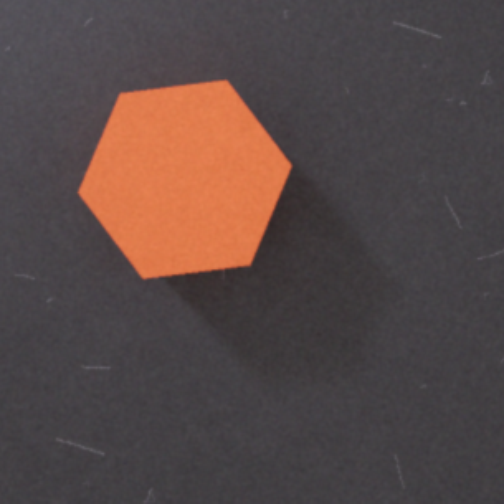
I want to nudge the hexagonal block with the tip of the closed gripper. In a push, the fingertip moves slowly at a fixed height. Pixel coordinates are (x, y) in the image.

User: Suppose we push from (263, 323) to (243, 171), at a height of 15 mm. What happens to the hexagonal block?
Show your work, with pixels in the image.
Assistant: In the image, it goes mostly up.
The center of mass is at (187, 180).
The push's line passes right of the center of mass.
Pushing up, right of the center of mass, turns it counterclockwise.
Answer: It slides, and turns counterclockwise by about 35° (seen from above).
